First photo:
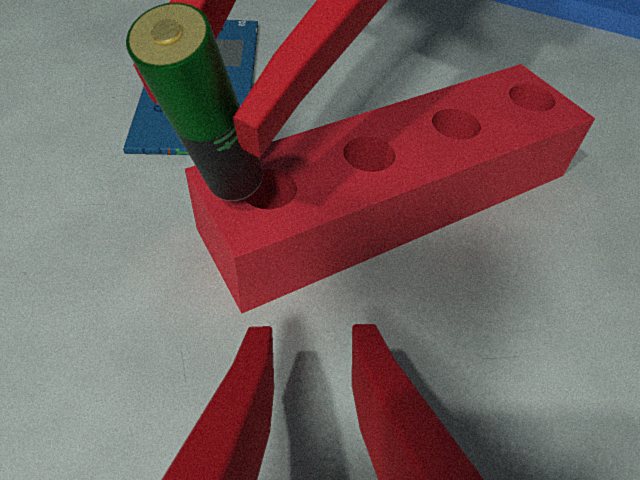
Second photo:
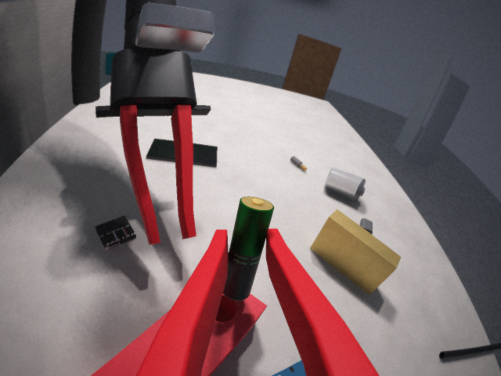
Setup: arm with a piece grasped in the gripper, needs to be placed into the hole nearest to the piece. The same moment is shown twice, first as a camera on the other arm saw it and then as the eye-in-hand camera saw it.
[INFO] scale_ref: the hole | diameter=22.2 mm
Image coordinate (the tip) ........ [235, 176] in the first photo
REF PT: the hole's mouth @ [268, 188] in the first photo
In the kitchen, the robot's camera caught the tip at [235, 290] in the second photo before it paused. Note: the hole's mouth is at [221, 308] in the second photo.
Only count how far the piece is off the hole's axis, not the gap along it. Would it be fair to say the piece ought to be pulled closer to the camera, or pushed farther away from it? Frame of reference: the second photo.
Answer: pulled

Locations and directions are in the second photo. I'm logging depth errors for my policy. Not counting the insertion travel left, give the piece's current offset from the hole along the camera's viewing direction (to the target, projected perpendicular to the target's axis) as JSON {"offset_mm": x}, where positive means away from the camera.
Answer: {"offset_mm": 11.7}

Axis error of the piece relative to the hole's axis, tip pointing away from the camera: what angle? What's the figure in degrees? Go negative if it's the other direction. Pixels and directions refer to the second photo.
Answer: -18.0

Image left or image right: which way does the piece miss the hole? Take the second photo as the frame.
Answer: Image right

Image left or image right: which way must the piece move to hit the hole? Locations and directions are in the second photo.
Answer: Image left
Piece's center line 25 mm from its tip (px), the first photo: [217, 137]
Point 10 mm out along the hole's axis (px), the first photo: [268, 169]
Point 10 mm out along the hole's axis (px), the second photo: [223, 302]
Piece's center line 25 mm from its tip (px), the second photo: [242, 264]
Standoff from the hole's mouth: 11.3 mm
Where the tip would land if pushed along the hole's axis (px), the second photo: [232, 297]
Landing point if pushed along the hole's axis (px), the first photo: [237, 197]
